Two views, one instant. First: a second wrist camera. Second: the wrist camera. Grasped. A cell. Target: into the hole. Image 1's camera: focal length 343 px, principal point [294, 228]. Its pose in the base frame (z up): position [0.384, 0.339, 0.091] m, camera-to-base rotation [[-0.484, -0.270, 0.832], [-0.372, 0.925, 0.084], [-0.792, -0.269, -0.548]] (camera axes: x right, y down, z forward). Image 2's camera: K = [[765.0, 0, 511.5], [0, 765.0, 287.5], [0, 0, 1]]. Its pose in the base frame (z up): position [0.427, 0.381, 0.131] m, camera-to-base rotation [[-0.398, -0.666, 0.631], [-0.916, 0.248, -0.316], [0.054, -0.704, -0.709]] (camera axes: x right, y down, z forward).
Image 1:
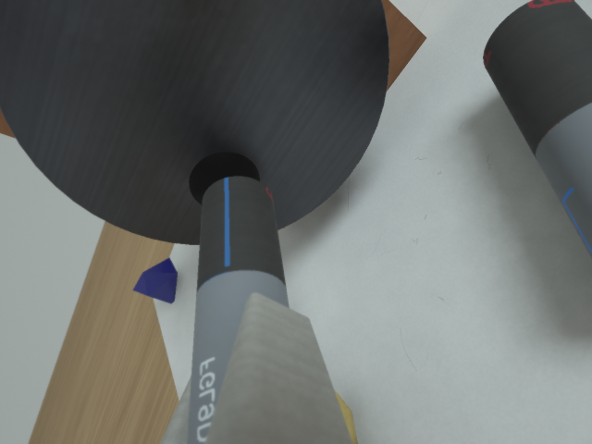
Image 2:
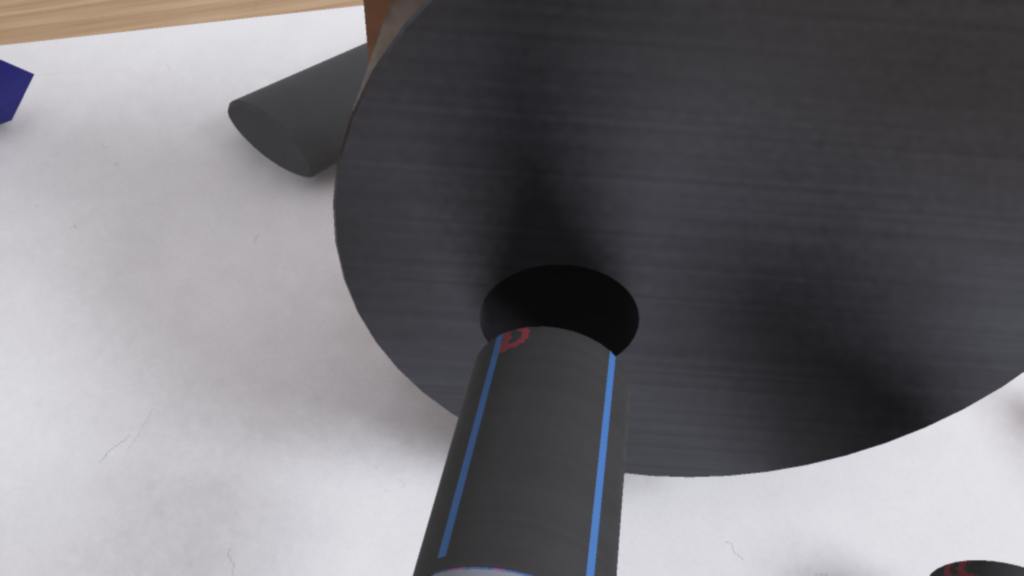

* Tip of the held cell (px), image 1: [238, 203]
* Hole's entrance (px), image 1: [225, 183]
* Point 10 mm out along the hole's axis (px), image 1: [229, 202]
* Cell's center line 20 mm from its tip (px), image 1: [240, 254]
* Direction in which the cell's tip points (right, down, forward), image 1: [-0.14, -0.72, 0.68]
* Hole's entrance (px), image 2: [558, 322]
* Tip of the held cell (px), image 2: [550, 382]
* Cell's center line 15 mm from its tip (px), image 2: [534, 475]
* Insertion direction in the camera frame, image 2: [0.05, -0.71, 0.71]
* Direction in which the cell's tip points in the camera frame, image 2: [0.17, -0.64, 0.75]
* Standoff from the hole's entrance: 7.7 mm
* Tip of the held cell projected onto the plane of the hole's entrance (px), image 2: [551, 338]
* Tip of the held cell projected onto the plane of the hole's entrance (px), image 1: [234, 188]
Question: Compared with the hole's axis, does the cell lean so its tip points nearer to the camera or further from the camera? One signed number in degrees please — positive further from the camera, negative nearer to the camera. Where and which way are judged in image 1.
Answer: -3
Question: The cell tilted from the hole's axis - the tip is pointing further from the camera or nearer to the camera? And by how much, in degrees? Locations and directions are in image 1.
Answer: 3° nearer
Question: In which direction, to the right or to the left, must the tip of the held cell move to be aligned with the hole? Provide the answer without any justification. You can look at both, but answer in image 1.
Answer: Left
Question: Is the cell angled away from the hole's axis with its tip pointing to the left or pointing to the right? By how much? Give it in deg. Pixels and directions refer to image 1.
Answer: 8° right
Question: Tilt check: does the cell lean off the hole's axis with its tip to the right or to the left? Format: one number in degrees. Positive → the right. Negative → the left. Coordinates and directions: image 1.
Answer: 8
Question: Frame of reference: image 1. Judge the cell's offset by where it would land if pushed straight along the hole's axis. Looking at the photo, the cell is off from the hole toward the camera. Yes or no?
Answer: No
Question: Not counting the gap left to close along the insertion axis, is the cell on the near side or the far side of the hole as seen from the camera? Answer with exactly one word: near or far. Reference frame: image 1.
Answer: far
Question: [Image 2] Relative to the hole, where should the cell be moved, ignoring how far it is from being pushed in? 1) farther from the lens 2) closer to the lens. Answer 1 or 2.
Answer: 2
